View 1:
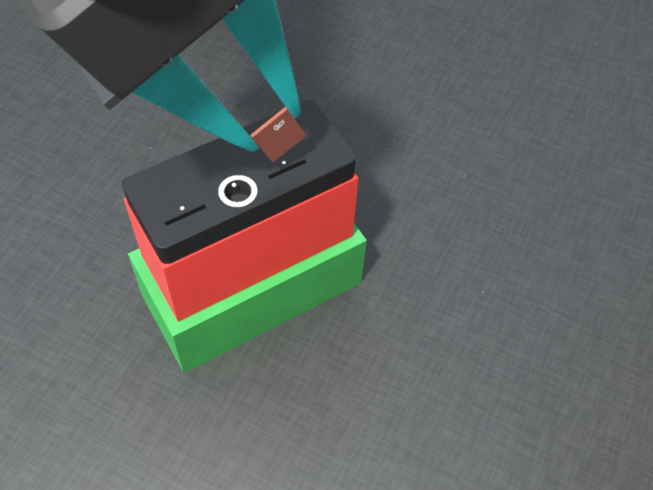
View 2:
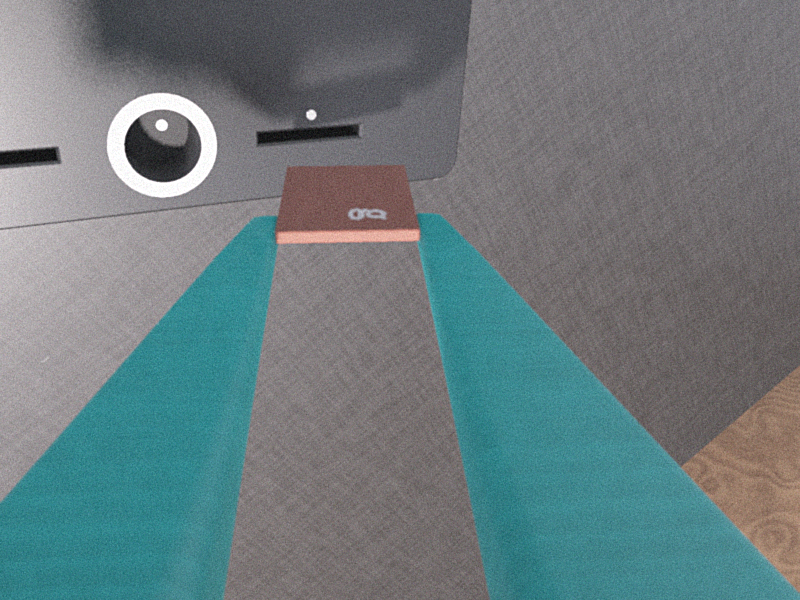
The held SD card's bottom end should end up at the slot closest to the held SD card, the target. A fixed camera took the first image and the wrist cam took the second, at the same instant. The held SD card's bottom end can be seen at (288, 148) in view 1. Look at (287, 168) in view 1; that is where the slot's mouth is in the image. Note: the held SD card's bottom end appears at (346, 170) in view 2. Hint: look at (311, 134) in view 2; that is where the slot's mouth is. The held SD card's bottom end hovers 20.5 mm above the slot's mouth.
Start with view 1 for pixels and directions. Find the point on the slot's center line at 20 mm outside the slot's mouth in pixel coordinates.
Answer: (287, 146)
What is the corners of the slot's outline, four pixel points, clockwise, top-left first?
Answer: (268, 175), (304, 158), (307, 161), (270, 178)
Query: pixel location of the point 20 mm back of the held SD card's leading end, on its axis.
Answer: (276, 132)
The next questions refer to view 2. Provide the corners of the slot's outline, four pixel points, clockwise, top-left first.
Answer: (258, 133), (360, 125), (360, 136), (258, 144)
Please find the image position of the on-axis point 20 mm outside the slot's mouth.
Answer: (345, 161)
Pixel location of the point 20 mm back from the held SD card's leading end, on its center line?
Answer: (347, 208)
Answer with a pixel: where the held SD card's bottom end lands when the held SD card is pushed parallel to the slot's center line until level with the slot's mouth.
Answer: (311, 141)
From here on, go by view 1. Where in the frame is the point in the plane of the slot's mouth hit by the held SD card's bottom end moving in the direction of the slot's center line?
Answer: (289, 170)
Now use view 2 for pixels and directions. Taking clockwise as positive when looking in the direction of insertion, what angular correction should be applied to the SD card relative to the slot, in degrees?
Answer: 3°
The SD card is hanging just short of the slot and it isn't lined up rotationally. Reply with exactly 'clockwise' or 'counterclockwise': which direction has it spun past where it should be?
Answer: counterclockwise
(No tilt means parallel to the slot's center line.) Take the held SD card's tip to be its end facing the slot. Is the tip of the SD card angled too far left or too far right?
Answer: Too far right
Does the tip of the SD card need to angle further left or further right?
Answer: Further left
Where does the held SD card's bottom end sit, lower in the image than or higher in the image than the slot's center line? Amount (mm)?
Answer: 2 mm lower
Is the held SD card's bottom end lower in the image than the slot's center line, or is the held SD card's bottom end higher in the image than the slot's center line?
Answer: Lower
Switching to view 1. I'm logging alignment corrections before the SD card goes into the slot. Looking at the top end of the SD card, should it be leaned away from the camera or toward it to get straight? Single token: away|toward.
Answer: away
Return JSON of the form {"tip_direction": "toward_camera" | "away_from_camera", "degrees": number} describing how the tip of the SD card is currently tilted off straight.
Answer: {"tip_direction": "away_from_camera", "degrees": 12}
